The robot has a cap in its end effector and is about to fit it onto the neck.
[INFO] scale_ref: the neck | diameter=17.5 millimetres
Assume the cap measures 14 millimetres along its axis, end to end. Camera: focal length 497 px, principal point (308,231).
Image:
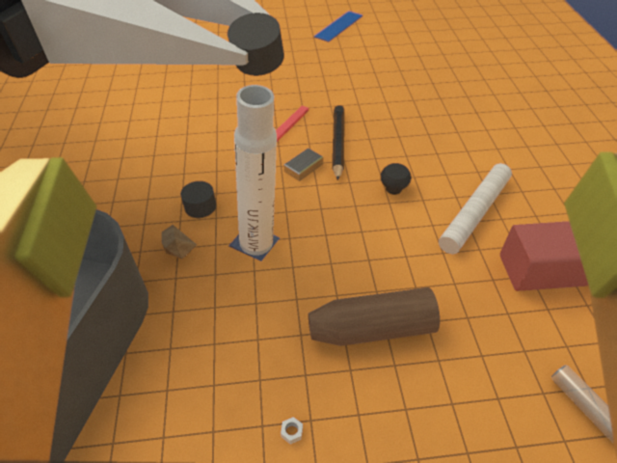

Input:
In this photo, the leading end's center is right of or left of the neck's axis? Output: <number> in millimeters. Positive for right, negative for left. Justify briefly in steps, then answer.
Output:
Leading end at (259,58), neck at (255,95)
Gap along the axis ≈ 20.4 mm
Pushed straight on, it lands at (259,97)
Its miss has a component of 4.1 px right
Scale that way ≈ 2.16 px/mm
Offset = 4.1 / 2.16 = 1.9 mm
=> +1.9

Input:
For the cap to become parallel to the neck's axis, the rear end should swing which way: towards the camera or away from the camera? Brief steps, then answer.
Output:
Leading end at (259,58)
10 mm back along its center line: (255,39)
If it were straight, that would be at (259,36)
The difference has a component of 2.2 px towards the camera
At about 1.29 px/mm, that's 2.2 / 1.29 = 1.7 mm
Its rear end leans asin(1.7 / 10) = 10° that way, so its leading end points away from the camera
=> Away

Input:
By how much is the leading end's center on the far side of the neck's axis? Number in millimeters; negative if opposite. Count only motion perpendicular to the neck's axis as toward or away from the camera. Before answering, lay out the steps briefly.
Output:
Leading end at (259,58), neck at (255,95)
Gap along the axis ≈ 20.4 mm
Pushed straight on, it lands at (259,97)
Its miss has a component of 1.7 px towards the camera
Scale that way ≈ 1.31 px/mm
Offset = 1.7 / 1.31 = 1.3 mm
=> -1.3

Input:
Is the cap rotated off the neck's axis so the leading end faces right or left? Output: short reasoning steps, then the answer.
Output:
Leading end at (259,58)
10 mm back along its center line: (255,39)
If it were straight, that would be at (259,36)
The difference has a component of 4.2 px left
At about 2.41 px/mm, that's 4.2 / 2.41 = 1.7 mm
Its rear end leans asin(1.7 / 10) = 10° that way, so its leading end points right
=> Right

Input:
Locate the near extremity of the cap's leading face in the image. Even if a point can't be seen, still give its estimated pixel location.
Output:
(260,76)

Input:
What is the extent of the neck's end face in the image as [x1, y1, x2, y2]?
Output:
[236, 84, 274, 107]

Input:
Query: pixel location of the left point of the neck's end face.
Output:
(236,95)

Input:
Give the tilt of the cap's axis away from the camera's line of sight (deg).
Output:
49°

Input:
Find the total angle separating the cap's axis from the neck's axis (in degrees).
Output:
14°
